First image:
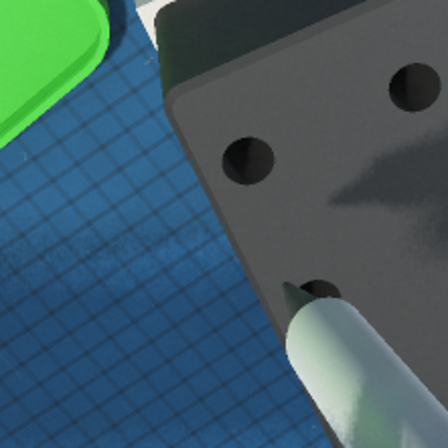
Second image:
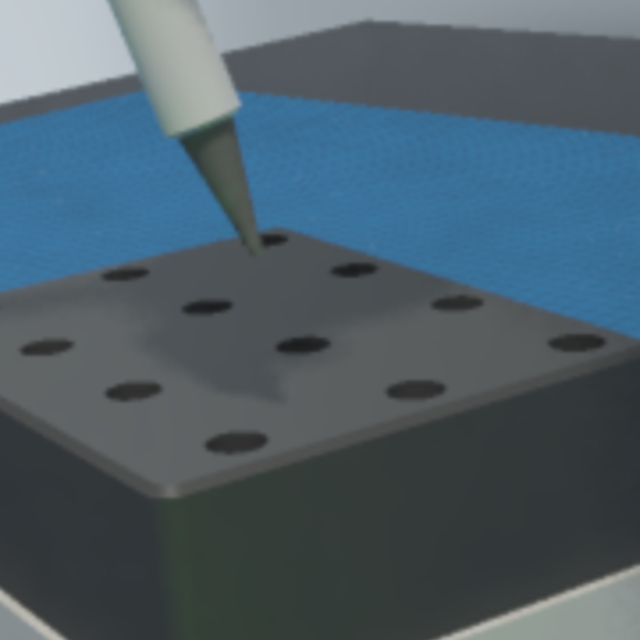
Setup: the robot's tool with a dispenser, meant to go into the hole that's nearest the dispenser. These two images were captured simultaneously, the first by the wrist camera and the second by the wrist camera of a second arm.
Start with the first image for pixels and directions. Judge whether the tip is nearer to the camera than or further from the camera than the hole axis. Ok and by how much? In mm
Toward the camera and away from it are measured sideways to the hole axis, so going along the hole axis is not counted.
further, 7.3 mm

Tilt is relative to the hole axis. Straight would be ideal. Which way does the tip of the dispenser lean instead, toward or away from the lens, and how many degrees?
Away from the lens, 15°

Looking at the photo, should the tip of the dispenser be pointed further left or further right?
It should be pointed further right.
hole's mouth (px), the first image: (248, 161)
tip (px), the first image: (285, 287)
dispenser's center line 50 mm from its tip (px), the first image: (387, 420)
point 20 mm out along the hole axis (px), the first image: (262, 217)
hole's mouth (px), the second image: (236, 442)
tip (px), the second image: (258, 254)
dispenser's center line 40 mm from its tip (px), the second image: (162, 24)
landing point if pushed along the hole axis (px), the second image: (273, 432)
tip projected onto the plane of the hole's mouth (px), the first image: (260, 190)

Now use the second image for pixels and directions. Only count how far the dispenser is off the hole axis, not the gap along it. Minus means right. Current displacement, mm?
-6.6 mm

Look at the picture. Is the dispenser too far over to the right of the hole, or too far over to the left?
right
